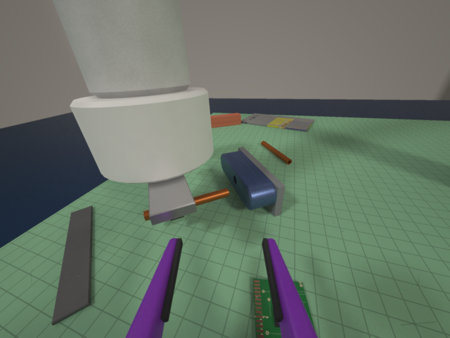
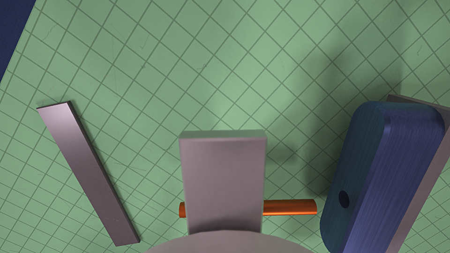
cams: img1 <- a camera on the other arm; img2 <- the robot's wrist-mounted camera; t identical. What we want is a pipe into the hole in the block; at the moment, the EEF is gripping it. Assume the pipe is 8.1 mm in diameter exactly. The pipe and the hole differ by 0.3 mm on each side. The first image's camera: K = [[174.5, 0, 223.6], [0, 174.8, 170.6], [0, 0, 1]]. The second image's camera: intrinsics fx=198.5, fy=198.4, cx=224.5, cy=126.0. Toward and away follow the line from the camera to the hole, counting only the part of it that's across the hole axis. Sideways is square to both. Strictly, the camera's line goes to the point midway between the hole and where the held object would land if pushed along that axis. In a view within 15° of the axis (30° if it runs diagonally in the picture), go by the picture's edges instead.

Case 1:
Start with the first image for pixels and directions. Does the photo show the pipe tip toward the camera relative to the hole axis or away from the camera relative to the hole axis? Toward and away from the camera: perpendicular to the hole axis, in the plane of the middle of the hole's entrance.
toward

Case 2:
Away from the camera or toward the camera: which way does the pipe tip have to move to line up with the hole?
away

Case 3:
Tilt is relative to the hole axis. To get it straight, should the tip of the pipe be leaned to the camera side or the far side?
Lean it 3.3° to the camera side.

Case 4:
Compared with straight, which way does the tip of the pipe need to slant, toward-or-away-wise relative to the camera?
Toward the camera

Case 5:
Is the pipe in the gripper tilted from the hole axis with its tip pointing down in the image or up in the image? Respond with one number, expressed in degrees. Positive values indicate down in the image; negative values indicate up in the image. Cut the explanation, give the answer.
-2.6

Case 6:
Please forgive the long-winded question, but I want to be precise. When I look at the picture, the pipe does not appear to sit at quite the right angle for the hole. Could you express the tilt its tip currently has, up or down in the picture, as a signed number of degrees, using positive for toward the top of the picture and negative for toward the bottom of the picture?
+2.6°
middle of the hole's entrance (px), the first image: (235, 179)
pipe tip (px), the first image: (227, 192)
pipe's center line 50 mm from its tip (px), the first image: (173, 207)
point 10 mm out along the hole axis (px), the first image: (225, 181)
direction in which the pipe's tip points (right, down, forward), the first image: [0.93, -0.23, 0.30]
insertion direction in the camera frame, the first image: [0.95, -0.19, 0.24]
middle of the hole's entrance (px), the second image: (343, 199)
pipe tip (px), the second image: (313, 206)
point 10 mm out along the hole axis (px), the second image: (324, 198)
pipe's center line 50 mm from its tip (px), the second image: (222, 208)
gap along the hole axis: 11.2 mm
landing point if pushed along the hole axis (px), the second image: (333, 207)
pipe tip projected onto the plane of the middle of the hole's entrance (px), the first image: (238, 189)
